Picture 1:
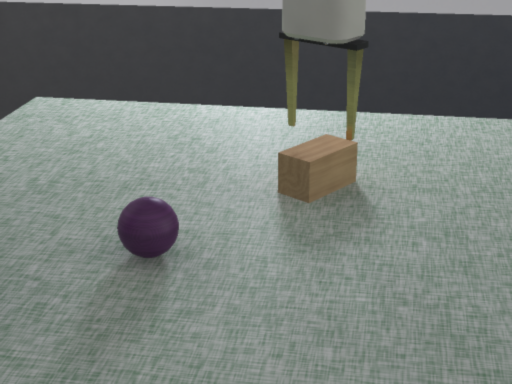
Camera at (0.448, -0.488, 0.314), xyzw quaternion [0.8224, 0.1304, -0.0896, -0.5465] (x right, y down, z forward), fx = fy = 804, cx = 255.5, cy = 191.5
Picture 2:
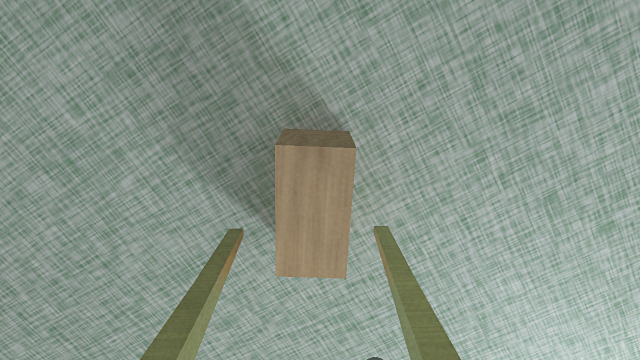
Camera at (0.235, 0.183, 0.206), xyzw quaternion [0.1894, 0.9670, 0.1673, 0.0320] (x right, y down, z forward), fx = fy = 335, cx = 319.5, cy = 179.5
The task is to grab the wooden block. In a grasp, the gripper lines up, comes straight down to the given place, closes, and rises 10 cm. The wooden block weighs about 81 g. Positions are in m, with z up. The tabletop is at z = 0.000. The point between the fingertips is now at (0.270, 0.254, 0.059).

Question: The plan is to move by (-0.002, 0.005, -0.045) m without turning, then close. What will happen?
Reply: It's held firmly, and lifts cleanly.

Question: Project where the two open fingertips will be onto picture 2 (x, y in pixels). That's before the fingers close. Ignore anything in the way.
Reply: (264, 202) and (367, 200)

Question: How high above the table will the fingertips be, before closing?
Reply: 0.014 m

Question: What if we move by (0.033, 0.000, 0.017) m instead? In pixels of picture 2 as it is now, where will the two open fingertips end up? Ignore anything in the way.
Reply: (170, 273) and (310, 270)

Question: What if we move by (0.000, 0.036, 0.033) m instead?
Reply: (264, 337) and (413, 335)

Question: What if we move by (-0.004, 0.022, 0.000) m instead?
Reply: (270, 263) and (396, 261)

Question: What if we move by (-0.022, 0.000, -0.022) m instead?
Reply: (287, 198) and (405, 196)

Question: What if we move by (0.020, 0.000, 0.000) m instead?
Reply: (207, 244) and (335, 242)

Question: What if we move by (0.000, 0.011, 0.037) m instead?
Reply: (236, 299) and (397, 296)

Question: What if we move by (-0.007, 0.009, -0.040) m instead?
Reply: (275, 208) and (380, 206)
